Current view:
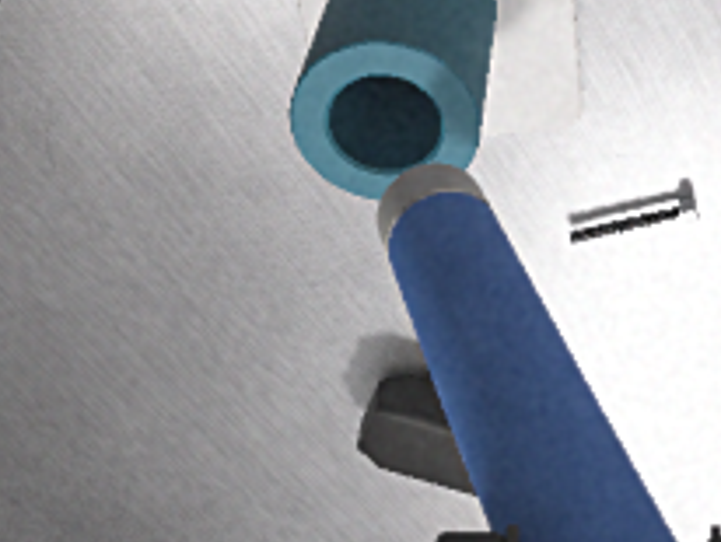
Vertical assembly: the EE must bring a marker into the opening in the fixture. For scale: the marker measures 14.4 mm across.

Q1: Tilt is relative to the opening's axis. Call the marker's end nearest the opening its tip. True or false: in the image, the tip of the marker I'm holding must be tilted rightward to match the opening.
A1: True
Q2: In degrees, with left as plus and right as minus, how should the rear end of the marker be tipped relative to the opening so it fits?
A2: +15°
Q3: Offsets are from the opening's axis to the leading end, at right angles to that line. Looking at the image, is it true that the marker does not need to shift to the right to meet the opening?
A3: Yes
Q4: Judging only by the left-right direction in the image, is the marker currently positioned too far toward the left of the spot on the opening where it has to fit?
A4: No
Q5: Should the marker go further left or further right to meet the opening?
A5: left
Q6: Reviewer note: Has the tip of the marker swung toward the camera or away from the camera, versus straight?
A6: The tip has swung 15° away from the camera.
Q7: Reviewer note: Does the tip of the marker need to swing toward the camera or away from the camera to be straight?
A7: The tip needs to swing 15° toward the camera.
